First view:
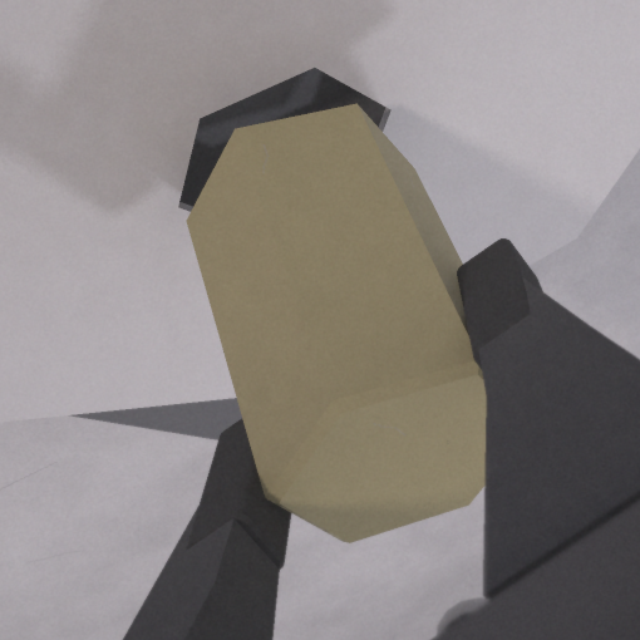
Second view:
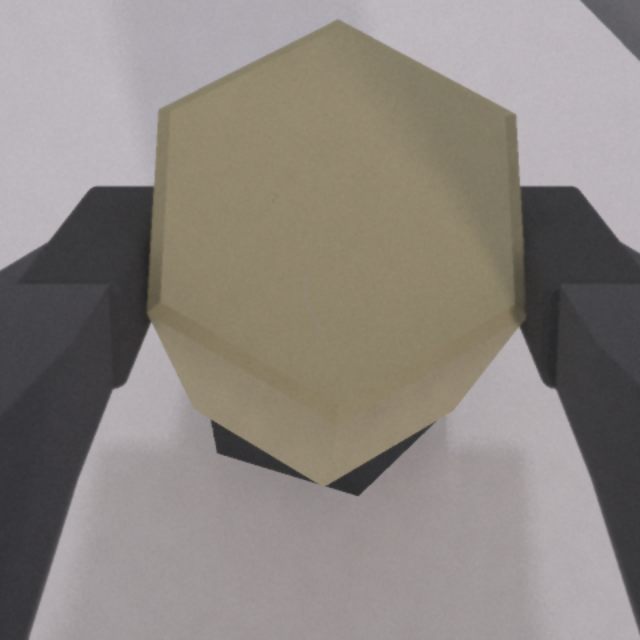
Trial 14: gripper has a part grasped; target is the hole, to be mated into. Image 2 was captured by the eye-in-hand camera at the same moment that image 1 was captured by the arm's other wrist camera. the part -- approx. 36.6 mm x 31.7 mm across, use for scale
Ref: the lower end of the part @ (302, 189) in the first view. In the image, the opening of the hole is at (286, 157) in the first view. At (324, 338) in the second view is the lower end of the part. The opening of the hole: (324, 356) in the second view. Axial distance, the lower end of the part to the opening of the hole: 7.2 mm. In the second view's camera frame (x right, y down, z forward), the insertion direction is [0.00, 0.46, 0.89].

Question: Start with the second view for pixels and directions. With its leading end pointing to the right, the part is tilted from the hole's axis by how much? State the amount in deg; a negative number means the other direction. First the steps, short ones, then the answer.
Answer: Leading end at (324, 338)
50 mm back along its center line: (337, 216)
If it were straight, that would be at (320, 151)
The difference has a component of 15.4 px to the right
At about 11.32 px/mm, that's 15.4 / 11.32 = 1.4 mm
Its back end leans asin(1.4 / 50) = 2° that way, so its leading end points to the left
Answer: -2
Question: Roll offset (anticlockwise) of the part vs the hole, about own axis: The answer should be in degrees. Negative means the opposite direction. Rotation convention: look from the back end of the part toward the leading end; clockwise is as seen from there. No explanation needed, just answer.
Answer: -13
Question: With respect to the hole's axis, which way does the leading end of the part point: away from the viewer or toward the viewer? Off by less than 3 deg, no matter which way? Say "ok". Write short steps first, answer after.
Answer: Leading end at (324, 338)
50 mm back along its center line: (337, 216)
If it were straight, that would be at (320, 151)
The difference has a component of 63.0 px toward the viewer
At about 10.14 px/mm, that's 63.0 / 10.14 = 6.2 mm
Its back end leans asin(6.2 / 50) = 7° that way, so its leading end points away from the viewer
Answer: away
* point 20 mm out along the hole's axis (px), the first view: (331, 248)
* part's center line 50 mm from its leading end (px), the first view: (402, 444)
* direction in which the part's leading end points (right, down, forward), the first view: [-0.36, -0.66, 0.66]
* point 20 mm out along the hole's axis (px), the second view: (323, 301)
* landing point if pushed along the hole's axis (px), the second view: (324, 356)
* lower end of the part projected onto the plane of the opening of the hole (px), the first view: (286, 157)
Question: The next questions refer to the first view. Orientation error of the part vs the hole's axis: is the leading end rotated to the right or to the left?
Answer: right
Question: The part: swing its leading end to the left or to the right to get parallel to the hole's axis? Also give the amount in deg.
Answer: left, 3 deg
